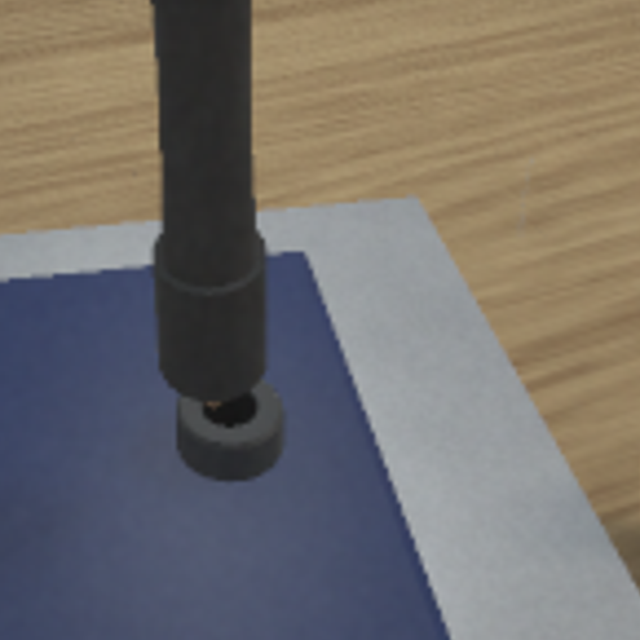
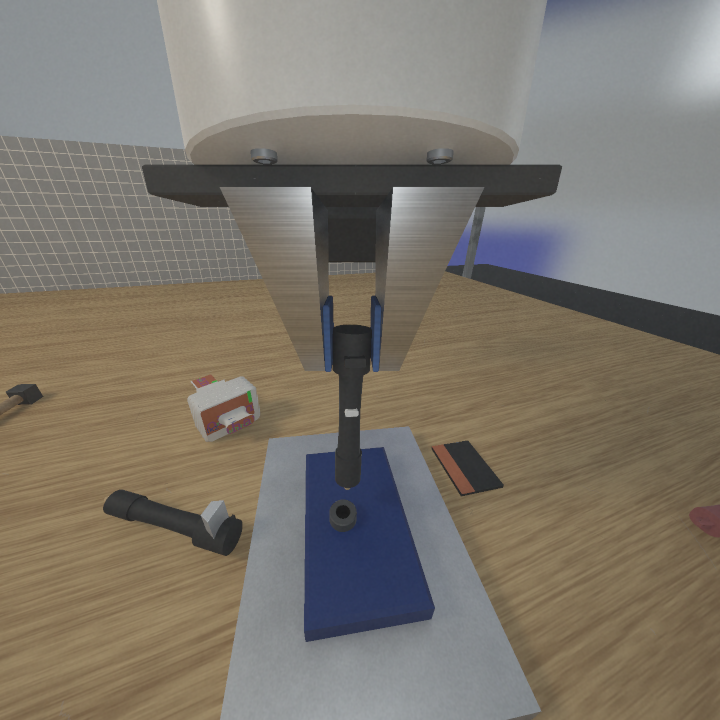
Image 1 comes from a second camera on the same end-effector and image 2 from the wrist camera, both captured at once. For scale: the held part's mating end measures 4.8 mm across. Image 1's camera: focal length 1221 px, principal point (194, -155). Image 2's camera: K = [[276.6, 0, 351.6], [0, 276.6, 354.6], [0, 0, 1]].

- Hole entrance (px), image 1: (229, 405)
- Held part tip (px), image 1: (214, 398)
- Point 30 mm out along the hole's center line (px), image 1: (227, 135)
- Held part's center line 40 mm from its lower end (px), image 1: (202, 33)
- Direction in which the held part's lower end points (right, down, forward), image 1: [0.03, 0.91, 0.41]
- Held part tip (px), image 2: (347, 488)
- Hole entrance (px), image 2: (343, 511)
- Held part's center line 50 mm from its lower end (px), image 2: (351, 372)
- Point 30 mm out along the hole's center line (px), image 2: (343, 456)
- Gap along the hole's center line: 5.9 mm
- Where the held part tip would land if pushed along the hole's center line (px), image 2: (347, 497)
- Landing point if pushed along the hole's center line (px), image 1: (215, 450)

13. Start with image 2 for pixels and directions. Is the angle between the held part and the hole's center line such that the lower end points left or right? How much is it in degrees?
Left, 1.0 deg

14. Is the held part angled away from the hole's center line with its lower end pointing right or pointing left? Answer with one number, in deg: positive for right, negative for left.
-1.0

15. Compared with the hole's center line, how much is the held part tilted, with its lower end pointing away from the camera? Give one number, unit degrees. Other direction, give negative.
-7.7

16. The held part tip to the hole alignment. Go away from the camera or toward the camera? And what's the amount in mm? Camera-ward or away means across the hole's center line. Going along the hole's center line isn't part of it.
Toward, 5.8 mm
